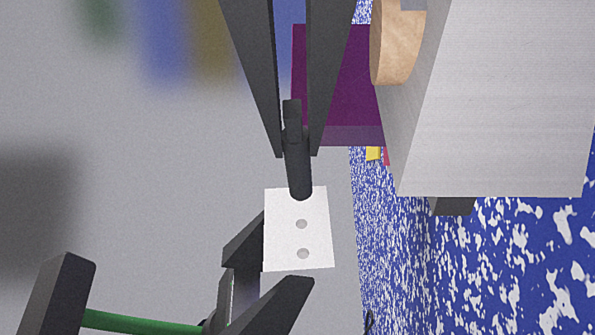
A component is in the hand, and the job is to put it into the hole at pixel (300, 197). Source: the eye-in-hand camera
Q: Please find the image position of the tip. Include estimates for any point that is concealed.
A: [301, 196]

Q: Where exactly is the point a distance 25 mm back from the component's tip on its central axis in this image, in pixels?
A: [298, 167]

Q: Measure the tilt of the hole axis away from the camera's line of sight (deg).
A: 36

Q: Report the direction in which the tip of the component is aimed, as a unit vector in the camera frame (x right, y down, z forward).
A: [0.01, 0.63, 0.77]

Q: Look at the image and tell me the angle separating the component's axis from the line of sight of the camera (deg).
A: 35

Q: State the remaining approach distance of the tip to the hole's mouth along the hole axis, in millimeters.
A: 29.5 mm

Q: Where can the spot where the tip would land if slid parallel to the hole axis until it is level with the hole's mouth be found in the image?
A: [302, 225]

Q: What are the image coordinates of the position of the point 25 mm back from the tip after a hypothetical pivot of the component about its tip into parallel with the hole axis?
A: [300, 166]

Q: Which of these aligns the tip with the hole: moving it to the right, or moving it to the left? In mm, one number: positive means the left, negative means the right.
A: 0.8

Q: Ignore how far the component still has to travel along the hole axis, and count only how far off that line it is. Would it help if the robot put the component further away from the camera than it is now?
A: Yes

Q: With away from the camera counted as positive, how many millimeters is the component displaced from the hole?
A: -20.6 mm

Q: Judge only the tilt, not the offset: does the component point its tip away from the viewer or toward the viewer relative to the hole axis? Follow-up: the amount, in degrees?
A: 1° away

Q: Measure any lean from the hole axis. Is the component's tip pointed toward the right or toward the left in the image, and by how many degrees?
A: Toward the right, 2°
